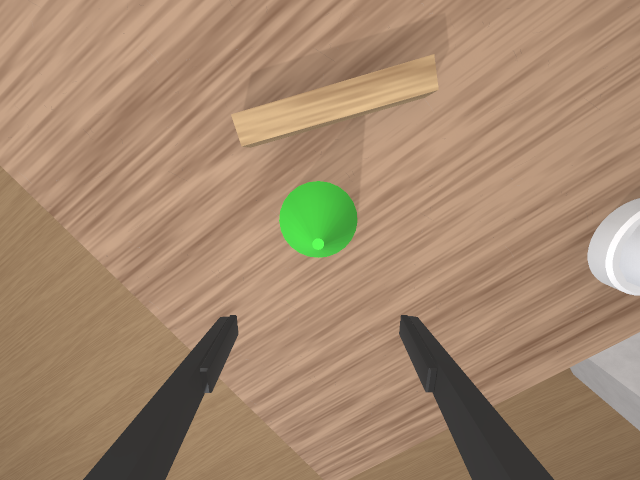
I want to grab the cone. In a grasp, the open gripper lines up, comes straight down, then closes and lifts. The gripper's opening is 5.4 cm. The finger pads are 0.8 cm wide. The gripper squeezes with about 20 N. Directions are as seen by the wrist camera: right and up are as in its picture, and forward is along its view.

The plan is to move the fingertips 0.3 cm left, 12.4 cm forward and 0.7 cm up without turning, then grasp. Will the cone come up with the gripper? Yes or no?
No
